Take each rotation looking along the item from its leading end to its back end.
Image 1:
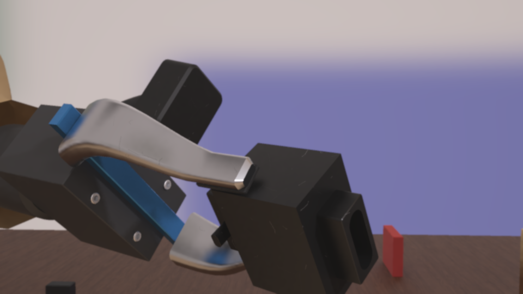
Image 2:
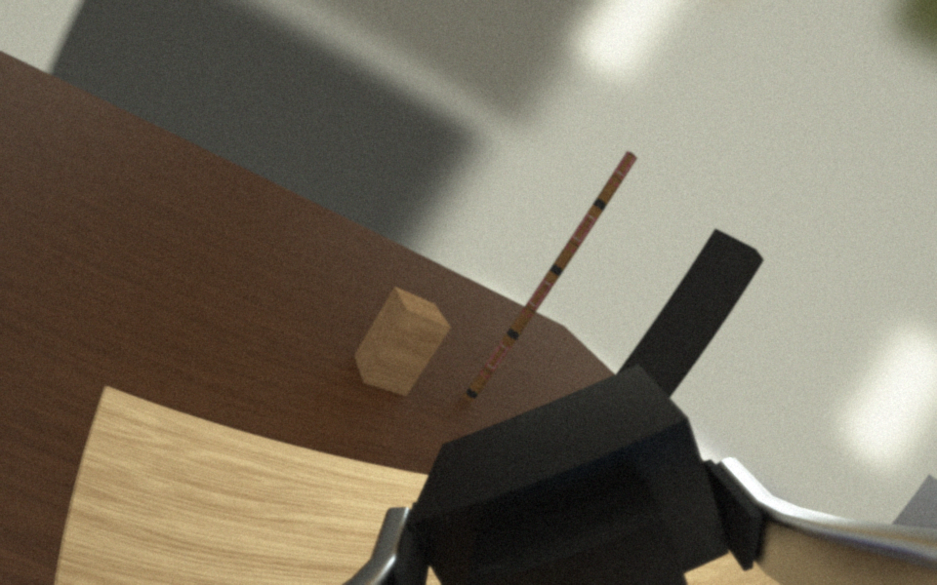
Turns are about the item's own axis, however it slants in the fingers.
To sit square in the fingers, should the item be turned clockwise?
No

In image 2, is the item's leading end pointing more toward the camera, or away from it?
Away

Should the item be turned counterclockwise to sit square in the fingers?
Yes
